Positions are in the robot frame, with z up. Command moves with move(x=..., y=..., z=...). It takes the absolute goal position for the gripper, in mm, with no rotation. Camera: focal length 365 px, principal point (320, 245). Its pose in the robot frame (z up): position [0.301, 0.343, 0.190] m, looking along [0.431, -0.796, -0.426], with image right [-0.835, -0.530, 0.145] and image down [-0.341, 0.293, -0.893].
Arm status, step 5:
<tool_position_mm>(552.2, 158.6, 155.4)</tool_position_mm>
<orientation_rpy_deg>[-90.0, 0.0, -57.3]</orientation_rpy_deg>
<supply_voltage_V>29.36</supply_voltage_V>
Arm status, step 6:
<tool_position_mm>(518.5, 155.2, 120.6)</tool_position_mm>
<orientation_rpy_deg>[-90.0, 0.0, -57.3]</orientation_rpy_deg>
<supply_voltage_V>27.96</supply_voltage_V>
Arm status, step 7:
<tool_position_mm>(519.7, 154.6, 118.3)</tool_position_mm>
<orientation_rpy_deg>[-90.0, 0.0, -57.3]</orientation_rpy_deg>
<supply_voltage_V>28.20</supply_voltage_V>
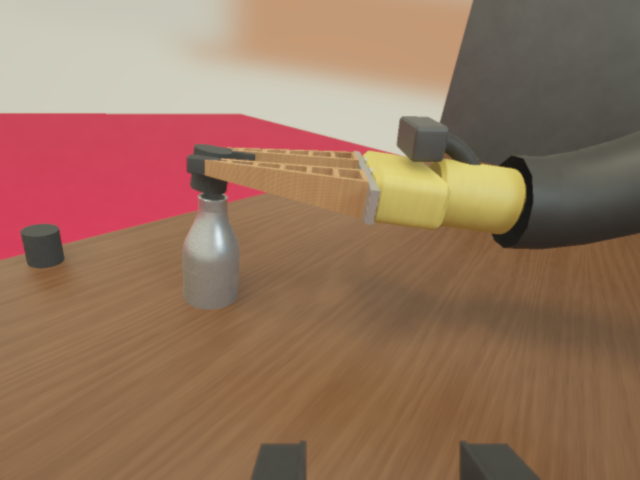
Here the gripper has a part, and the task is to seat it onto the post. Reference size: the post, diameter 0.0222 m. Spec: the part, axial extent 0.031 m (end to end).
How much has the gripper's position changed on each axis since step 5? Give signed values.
(-32.5, -4.0, -37.1)
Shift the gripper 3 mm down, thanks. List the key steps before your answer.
Now at (519.7, 154.6, 118.3)
Move by (0.0, 0.0, -3.0)
x: 519.7 + 0.0 = 519.7
y: 154.6 + 0.0 = 154.6
z: 118.3 - 3.0 = 115.3
Answer: move(x=519.7, y=154.6, z=115.3)
